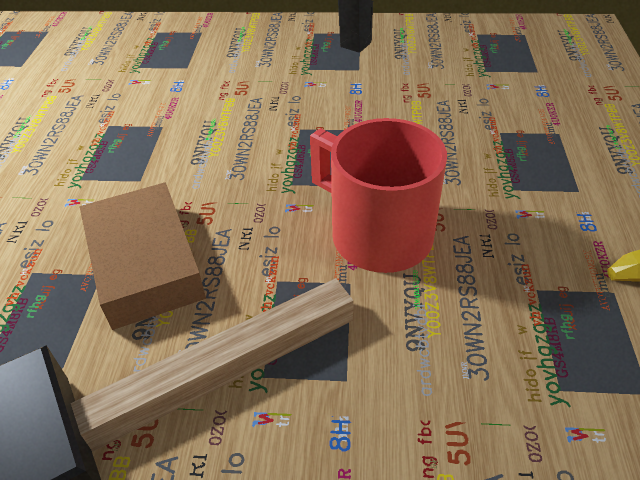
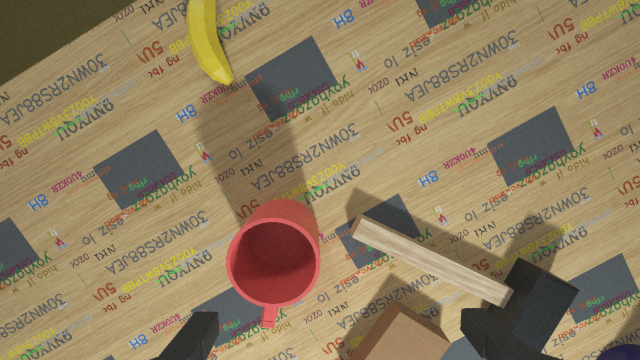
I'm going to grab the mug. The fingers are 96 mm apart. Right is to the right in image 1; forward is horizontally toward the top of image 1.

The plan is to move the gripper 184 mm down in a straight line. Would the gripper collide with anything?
Yes.
